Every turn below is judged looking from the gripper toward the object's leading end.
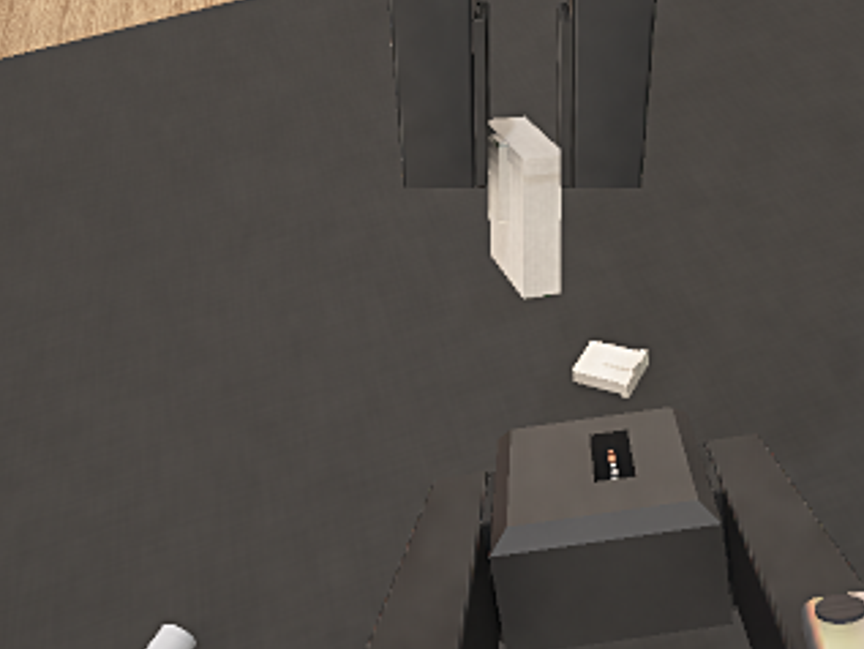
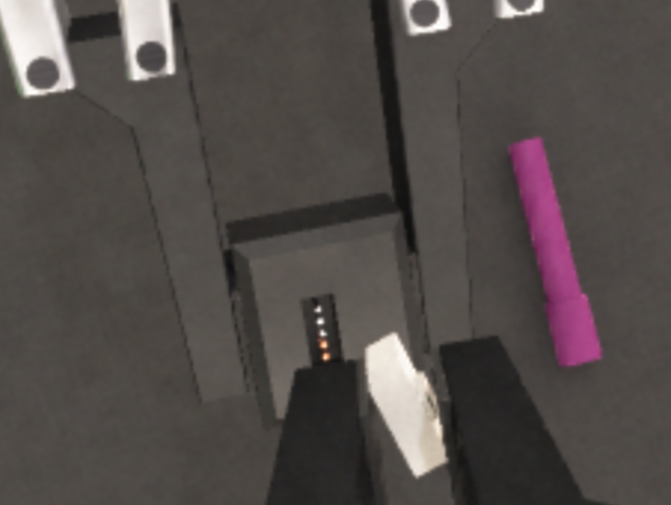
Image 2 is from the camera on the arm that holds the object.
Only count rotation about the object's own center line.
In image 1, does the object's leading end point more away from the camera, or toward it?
Away
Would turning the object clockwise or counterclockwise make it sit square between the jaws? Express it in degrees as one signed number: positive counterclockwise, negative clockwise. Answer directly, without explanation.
-18.4
